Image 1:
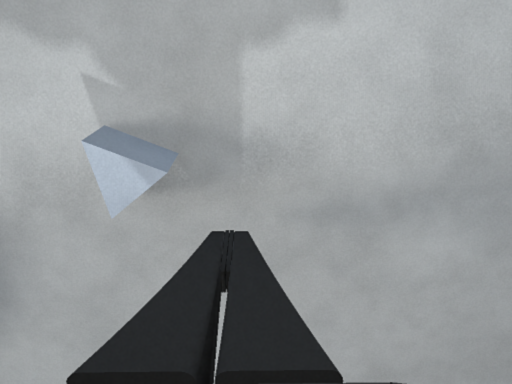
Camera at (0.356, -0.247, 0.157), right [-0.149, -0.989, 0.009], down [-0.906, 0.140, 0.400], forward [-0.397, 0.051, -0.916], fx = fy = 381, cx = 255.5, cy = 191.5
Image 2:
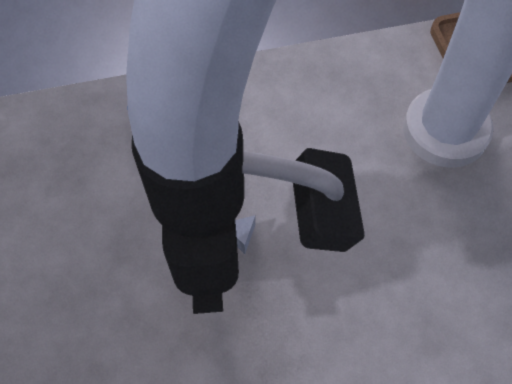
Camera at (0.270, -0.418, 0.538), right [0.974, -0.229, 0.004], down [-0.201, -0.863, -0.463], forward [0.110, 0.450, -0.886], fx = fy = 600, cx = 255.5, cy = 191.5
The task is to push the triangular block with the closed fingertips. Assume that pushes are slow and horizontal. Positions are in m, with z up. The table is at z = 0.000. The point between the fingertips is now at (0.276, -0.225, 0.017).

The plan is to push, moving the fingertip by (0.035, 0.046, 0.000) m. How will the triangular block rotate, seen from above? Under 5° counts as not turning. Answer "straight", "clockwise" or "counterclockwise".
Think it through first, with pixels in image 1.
The push goes from (230, 239) to (97, 179).
In image 1, it goes mostly left.
The center of mass is at (129, 167). Projected to the push's height, it's at (125, 173).
The push's line passes below the center of mass.
Pushing left, below the center of mass, turns it clockwise.
Answer: clockwise
